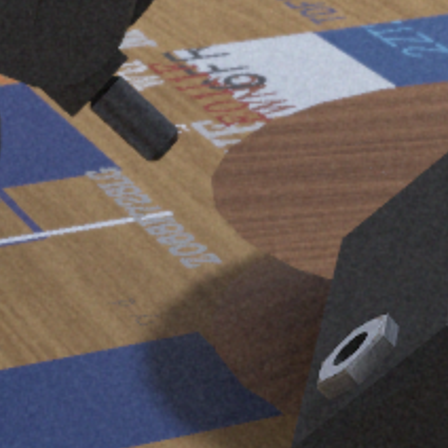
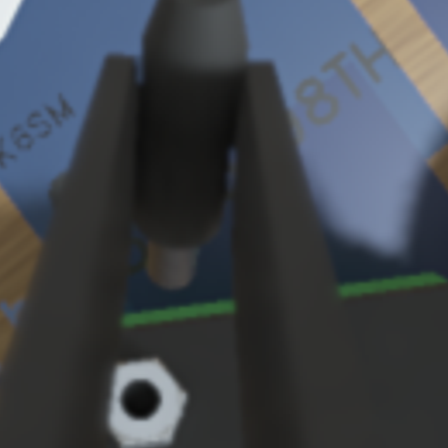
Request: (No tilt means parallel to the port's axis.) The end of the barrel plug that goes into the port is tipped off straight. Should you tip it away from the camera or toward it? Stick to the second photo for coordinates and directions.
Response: away
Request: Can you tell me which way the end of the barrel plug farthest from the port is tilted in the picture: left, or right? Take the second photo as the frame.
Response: Right
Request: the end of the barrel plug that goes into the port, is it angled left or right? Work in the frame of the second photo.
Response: left
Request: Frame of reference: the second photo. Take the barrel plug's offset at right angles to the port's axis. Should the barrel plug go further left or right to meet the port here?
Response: left
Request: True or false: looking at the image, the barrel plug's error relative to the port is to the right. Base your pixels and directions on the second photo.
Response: True
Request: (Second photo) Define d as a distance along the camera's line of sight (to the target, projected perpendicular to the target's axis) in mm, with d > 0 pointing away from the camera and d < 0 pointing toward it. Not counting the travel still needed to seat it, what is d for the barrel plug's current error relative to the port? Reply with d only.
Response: 1
